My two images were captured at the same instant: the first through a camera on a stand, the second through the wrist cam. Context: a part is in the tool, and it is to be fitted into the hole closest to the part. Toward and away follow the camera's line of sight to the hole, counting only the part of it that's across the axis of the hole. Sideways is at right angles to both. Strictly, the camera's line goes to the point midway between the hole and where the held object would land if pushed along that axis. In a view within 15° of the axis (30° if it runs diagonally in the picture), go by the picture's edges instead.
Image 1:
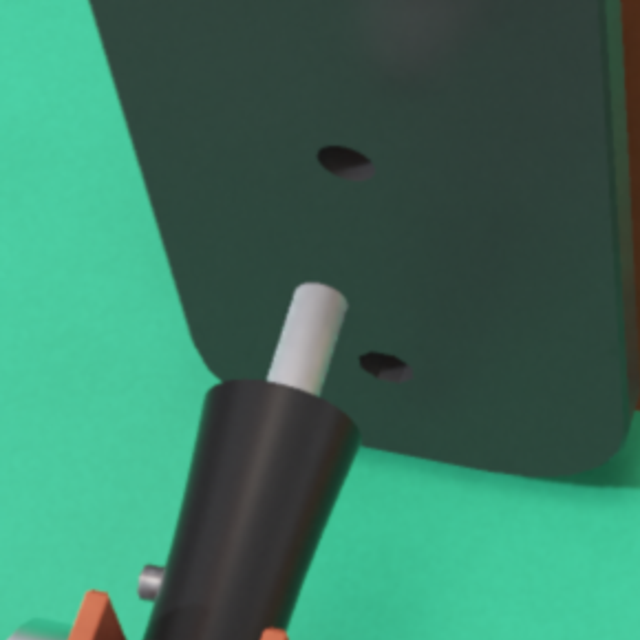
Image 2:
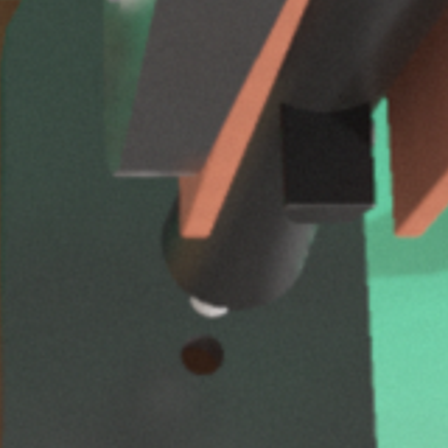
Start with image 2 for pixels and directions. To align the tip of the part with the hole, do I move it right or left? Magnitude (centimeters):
right, 0.2 cm
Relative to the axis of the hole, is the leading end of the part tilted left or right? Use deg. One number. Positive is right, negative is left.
+1
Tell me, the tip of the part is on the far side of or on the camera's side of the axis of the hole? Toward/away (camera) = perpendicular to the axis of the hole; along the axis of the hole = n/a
far side
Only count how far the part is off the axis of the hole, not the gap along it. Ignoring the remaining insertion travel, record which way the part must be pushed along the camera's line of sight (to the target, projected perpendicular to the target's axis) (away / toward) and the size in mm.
Toward, 1 mm
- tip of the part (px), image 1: [322, 297]
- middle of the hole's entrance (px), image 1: [346, 163]
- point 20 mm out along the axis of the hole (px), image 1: [261, 410]
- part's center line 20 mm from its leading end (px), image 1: [240, 556]
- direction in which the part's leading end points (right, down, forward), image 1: [0.18, -0.87, 0.47]
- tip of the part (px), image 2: [211, 296]
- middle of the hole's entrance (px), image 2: [202, 354]
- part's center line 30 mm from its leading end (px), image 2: [308, 62]
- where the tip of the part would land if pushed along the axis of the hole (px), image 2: [191, 338]
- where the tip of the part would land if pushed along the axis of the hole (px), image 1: [362, 178]
